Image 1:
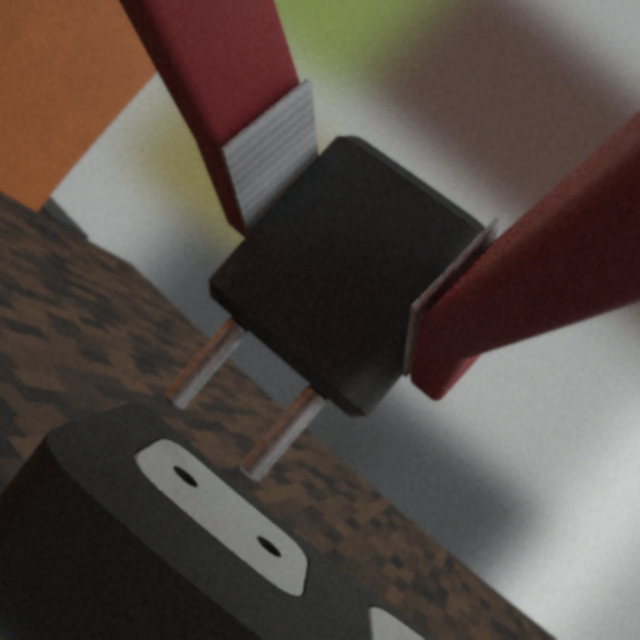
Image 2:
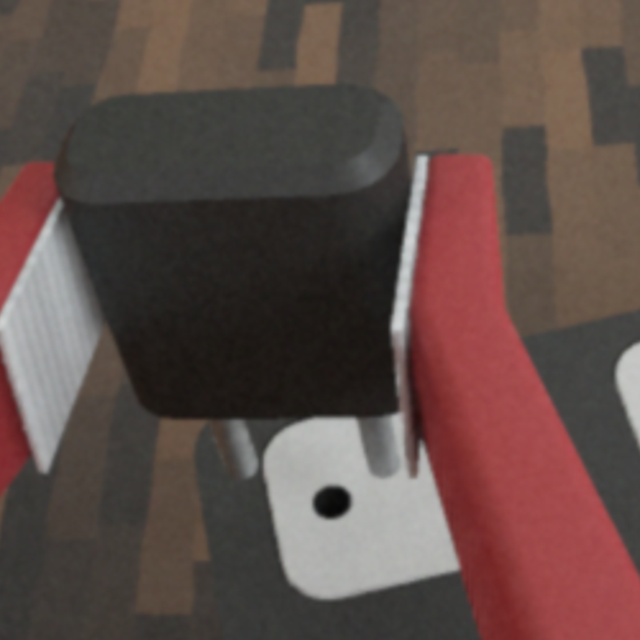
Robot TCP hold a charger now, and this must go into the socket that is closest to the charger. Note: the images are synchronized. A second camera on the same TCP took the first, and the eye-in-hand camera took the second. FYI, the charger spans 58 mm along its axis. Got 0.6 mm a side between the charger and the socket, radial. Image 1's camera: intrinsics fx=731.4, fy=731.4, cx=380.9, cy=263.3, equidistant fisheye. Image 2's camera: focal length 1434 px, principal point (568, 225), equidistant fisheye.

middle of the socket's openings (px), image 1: (227, 512)
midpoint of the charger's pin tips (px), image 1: (209, 438)
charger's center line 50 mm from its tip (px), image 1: (392, 223)
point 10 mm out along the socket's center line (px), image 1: (263, 470)
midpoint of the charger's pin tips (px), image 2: (312, 468)
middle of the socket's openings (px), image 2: (400, 486)
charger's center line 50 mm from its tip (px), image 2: (235, 184)
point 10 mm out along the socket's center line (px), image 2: (392, 446)
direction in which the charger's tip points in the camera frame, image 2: [0.03, 0.72, 0.70]
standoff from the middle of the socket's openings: 8 mm
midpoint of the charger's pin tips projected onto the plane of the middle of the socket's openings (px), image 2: (322, 499)
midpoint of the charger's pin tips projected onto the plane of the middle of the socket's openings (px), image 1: (181, 471)
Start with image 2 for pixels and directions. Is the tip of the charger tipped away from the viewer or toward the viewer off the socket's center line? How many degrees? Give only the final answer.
toward, 4 degrees
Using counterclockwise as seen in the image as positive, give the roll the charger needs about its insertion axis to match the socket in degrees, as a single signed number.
16
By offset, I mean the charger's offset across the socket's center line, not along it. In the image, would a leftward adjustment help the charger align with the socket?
No
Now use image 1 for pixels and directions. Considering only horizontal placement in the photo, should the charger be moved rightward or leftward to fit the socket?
It should be moved rightward.
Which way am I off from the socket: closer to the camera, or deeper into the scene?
Deeper into the scene.
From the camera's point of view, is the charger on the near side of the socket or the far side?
The far side.
